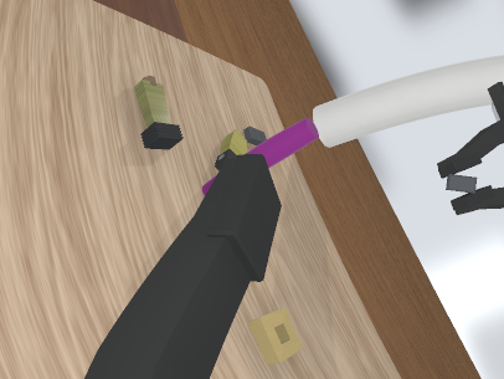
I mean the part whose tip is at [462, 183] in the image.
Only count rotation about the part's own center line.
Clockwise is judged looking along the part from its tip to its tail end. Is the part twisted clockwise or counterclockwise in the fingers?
Clockwise
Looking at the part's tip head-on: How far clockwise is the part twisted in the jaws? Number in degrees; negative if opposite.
+29
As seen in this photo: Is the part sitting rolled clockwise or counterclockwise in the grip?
Clockwise
